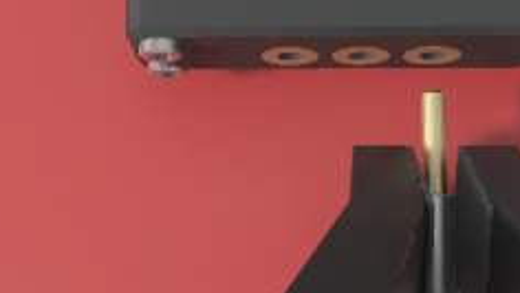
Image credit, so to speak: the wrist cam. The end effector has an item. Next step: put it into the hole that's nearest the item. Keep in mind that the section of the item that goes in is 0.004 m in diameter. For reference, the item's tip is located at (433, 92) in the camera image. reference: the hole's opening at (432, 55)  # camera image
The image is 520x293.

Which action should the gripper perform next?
It's lined up and straight, so push it straight in.
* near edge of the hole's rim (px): (432, 51)
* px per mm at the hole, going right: 6.1
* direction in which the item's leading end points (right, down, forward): [0.00, -0.99, 0.16]
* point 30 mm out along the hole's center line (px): (436, 233)
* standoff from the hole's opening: 6 mm
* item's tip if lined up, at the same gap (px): (433, 92)
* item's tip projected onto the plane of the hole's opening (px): (432, 55)
